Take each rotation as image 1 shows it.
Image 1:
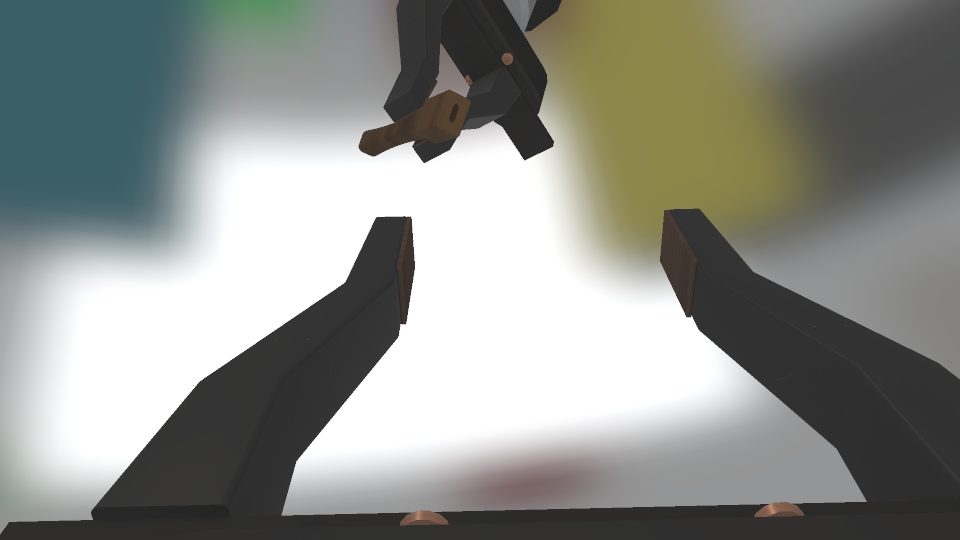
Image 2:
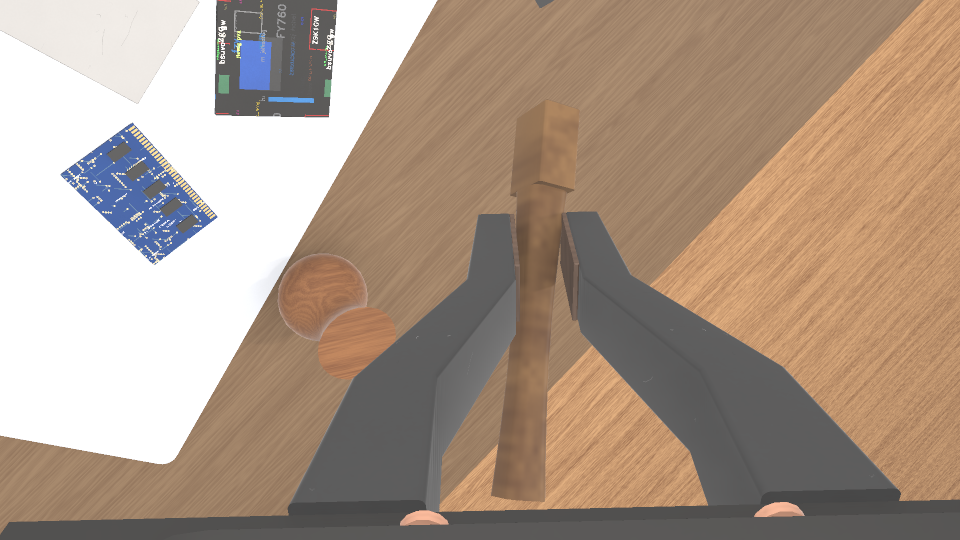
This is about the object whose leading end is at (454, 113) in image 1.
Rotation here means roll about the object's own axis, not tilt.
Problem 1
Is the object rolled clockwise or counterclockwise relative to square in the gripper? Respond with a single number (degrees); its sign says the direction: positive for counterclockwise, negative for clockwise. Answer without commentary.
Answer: 27.6
